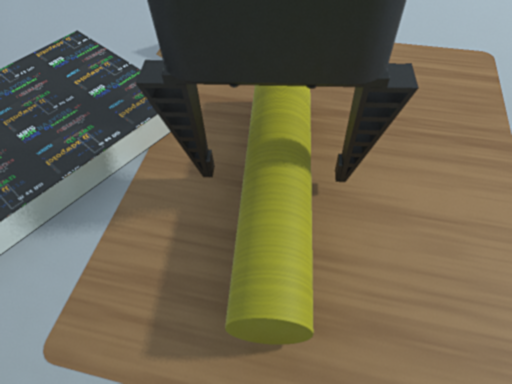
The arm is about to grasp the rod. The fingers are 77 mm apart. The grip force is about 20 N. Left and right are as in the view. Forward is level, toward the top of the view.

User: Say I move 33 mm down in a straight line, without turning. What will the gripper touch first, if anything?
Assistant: The table
